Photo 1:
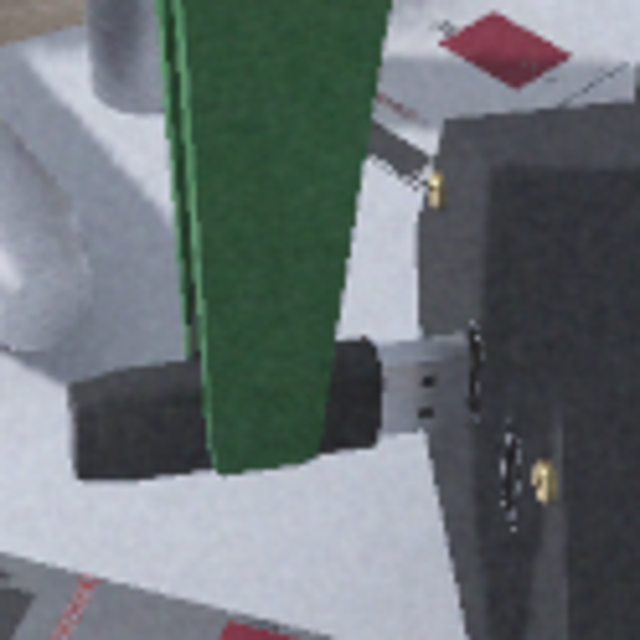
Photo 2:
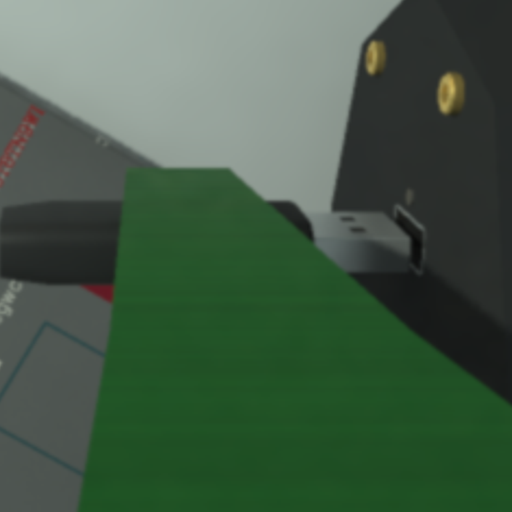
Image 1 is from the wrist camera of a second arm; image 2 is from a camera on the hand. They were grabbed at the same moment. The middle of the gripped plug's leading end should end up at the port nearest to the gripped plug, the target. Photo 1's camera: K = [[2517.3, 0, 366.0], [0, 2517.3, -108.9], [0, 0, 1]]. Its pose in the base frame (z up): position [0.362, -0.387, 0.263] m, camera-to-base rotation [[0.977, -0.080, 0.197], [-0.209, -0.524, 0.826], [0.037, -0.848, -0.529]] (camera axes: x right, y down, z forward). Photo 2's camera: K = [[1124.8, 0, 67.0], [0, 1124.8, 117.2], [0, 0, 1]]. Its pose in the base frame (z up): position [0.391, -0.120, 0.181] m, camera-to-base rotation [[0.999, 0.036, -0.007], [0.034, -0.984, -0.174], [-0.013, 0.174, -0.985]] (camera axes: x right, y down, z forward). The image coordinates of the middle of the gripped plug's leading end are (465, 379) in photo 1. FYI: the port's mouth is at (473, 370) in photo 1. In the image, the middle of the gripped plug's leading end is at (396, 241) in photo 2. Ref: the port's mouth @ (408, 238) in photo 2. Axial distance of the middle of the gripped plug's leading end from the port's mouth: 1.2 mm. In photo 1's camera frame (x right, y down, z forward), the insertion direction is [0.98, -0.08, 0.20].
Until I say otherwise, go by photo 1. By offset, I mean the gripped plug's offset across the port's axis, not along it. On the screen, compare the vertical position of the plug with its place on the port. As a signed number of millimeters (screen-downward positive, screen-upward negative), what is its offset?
+1.0 mm

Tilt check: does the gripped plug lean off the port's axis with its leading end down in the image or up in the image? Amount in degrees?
Up, 1°

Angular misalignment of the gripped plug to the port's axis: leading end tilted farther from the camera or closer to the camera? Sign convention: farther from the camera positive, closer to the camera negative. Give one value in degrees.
2

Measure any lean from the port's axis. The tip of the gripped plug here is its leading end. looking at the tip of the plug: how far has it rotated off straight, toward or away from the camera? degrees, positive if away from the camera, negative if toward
+2°
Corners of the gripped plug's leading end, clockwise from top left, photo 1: (464, 331), (474, 355), (467, 426), (457, 402)
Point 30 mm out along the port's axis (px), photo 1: (241, 398)
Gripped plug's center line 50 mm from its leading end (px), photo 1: (73, 432)
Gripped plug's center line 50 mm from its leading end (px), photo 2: (2, 241)
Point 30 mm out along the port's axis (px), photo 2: (170, 229)
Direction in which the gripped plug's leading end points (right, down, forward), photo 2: [1.00, 0.00, 0.00]
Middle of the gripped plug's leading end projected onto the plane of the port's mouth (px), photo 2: (406, 242)
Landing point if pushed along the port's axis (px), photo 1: (474, 378)
